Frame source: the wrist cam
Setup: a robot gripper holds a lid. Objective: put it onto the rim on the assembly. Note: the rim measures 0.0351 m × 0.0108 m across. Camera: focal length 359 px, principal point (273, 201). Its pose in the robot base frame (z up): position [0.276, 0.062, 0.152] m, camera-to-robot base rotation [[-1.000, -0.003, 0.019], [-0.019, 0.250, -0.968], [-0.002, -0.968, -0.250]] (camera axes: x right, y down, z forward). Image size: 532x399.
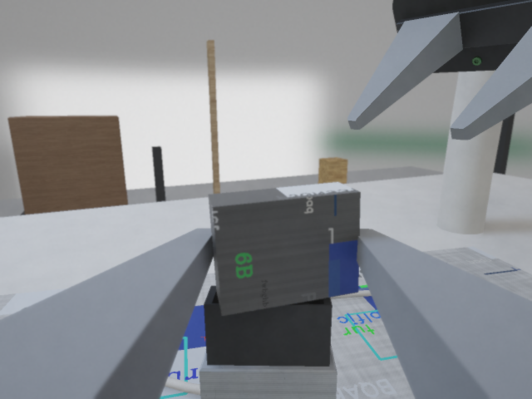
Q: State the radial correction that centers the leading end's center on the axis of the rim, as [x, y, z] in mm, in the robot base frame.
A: [5.0, 0.0, 0.0]

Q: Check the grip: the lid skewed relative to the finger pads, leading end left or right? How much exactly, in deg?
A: Right, 2 degrees

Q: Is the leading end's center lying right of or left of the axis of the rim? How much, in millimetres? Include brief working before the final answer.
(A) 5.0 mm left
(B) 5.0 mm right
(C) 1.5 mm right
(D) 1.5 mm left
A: Leading end at (286, 292), rim at (268, 294)
Gap along the axis ≈ 0.9 mm
Pushed straight on, it lands at (285, 295)
Its miss has a component of 17.6 px right
Scale that way ≈ 3.49 px/mm
Offset = 17.6 / 3.49 = 5.0 mm
Final answer: B

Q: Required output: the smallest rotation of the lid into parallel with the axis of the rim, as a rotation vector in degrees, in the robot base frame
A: [0, -2, 0]

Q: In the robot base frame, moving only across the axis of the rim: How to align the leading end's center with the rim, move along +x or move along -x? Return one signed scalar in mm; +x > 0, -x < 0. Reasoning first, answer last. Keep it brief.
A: Move right ≈ -5.0 mm, along [-1.00, -0.01, 0.00]
Move farther from the camera ≈ 0.0 mm, along [0.01, -1.00, 0.00]
x: -5.0 × -1.0 + 0.0 × 0.01 = 5.0 mm
Final answer: 5.0

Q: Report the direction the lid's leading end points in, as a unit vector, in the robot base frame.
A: [-0.04, 0.00, -1.00]

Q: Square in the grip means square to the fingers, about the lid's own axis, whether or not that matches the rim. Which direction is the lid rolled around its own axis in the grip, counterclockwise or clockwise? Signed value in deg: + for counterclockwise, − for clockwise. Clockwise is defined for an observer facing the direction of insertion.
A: 15

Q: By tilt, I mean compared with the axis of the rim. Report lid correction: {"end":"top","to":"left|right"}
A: {"end":"top","to":"right"}

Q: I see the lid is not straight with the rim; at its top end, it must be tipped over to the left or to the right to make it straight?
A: It must be tipped to the right.

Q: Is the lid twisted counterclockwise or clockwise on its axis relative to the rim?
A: Counterclockwise

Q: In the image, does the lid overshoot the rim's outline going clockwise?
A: No.

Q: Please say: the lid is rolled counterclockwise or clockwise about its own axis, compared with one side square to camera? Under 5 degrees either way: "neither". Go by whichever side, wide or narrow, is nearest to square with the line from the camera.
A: Counterclockwise
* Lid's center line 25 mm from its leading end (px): (283, 208)
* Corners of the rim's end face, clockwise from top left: (211, 285), (327, 286), (332, 305), (203, 304)
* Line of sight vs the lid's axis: 61 degrees
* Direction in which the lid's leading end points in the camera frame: [0.04, 0.97, 0.25]
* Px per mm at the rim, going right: 3.5
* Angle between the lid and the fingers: 90 degrees
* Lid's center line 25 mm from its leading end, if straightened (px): (286, 207)
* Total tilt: 2 degrees
